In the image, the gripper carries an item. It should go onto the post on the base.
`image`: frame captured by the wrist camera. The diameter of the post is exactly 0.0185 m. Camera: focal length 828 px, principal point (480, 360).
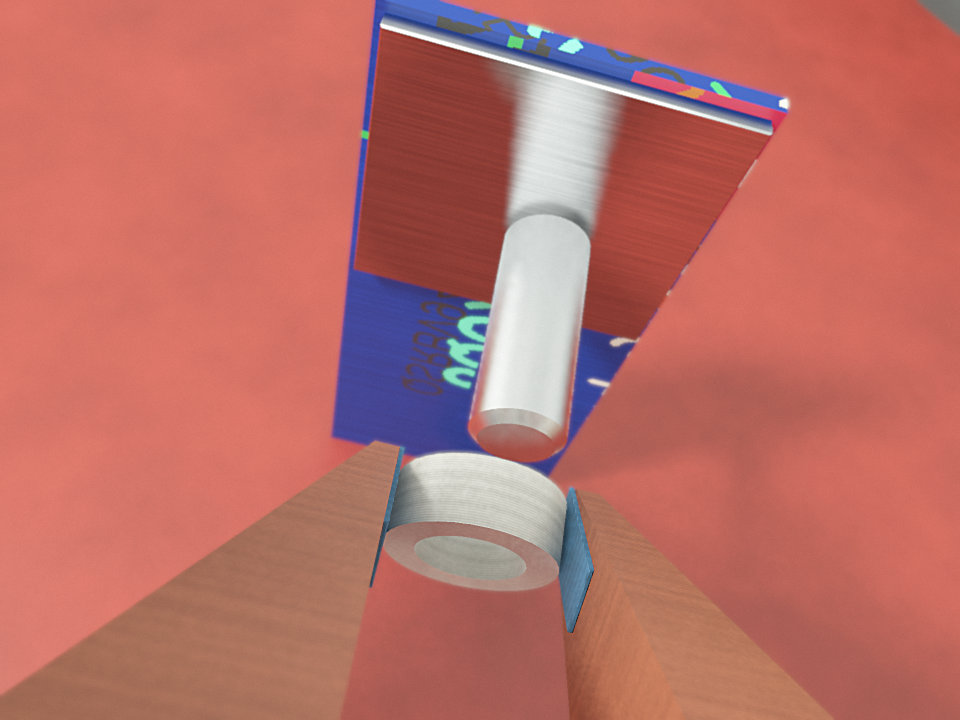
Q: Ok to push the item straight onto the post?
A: No. Shift the item 4.5 mm right and 1.1 mm away from the camera. Then slide it straight on.

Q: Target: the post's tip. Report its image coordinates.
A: (515, 443)

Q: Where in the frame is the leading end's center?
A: (481, 493)

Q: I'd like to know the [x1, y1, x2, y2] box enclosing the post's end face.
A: [476, 423, 554, 462]

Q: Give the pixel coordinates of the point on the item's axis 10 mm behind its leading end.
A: (471, 547)

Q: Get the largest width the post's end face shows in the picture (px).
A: 79 px

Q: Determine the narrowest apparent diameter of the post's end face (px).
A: 37 px

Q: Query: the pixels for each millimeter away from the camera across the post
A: 2.6

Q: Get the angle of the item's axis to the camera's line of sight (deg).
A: 65.8 degrees

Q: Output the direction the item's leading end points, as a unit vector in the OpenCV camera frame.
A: [0.16, -0.82, 0.55]

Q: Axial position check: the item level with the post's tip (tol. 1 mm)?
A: No

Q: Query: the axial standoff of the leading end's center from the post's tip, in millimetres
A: 11.3 mm

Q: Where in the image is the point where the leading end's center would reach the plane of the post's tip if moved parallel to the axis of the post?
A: (491, 436)
